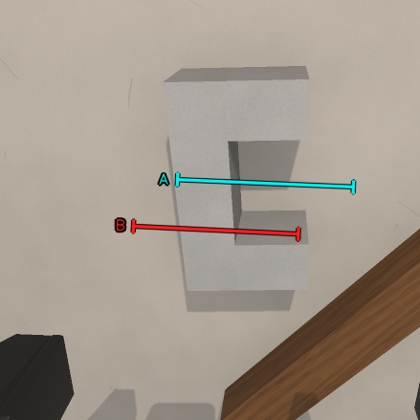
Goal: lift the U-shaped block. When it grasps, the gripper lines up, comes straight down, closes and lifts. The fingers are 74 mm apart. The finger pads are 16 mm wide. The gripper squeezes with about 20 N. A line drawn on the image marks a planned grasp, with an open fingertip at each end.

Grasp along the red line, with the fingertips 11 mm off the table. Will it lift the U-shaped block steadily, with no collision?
No
